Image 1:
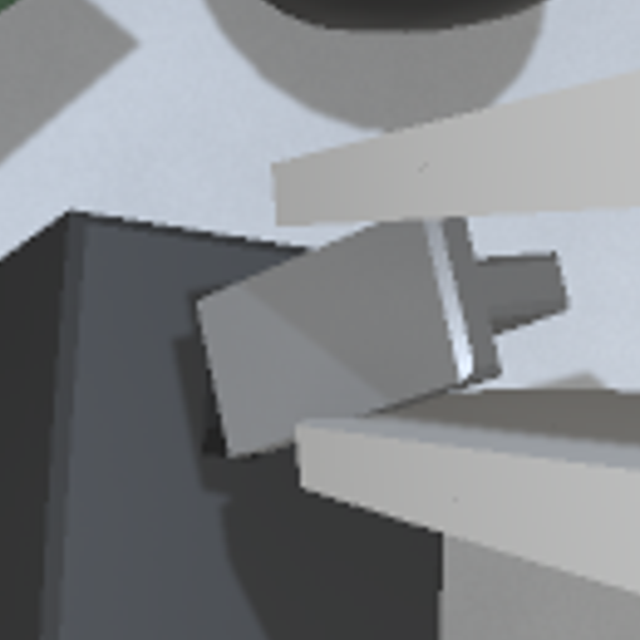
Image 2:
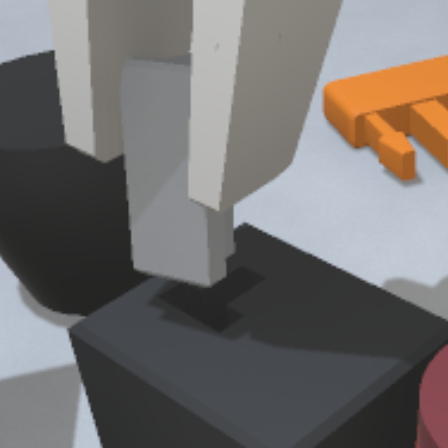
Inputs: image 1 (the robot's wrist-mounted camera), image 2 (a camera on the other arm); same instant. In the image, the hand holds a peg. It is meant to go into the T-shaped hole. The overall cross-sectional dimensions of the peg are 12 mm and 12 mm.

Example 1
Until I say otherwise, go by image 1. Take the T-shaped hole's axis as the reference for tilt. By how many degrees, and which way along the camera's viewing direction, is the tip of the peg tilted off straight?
15° toward the camera
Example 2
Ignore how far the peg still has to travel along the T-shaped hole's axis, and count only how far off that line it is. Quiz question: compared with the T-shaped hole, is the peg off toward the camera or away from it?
Toward it
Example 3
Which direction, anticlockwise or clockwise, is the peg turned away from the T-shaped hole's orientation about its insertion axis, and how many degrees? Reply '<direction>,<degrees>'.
anticlockwise,15
